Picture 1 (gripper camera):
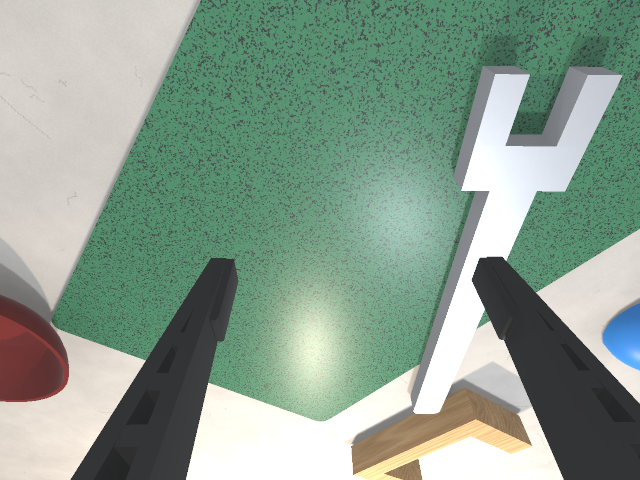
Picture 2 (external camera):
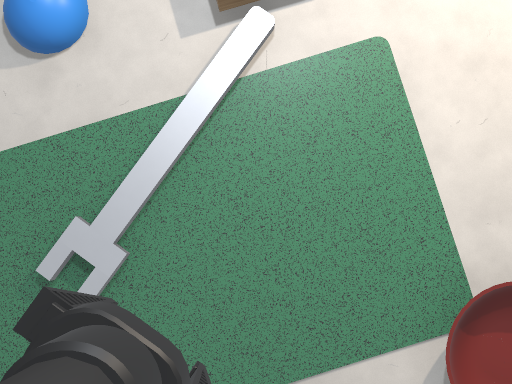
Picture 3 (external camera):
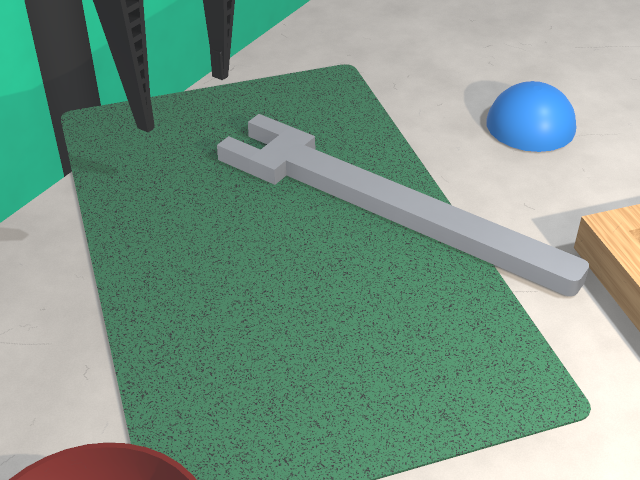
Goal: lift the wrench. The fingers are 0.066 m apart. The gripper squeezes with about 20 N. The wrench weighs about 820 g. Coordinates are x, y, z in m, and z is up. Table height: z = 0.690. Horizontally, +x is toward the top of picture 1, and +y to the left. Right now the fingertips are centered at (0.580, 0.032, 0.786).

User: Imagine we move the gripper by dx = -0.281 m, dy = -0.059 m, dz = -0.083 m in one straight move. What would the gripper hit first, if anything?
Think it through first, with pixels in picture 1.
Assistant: Path of the gripper's tip: (355, 269) to (393, 427)
Height above the table: 0.096 m to 0.013 m
After 0.276 m, a finger hits the U-shaped piece at (438, 436).
Answer: The U-shaped piece
